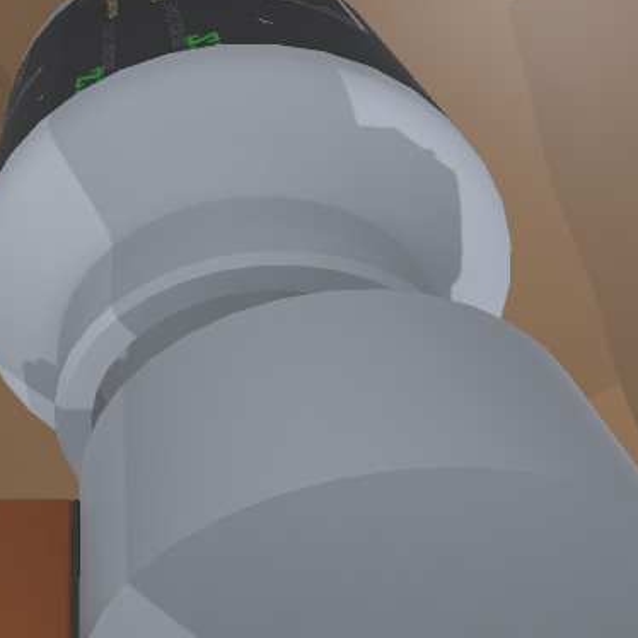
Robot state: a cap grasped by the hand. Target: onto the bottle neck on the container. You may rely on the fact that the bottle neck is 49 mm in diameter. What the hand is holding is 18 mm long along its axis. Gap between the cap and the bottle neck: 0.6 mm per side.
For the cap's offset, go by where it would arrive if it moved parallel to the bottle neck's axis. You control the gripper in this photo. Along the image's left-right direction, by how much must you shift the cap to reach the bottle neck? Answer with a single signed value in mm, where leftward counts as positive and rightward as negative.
+5 mm

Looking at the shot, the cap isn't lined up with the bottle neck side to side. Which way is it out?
Right

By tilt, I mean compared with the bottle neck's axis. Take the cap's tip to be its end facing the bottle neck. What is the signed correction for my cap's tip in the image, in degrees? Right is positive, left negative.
2°
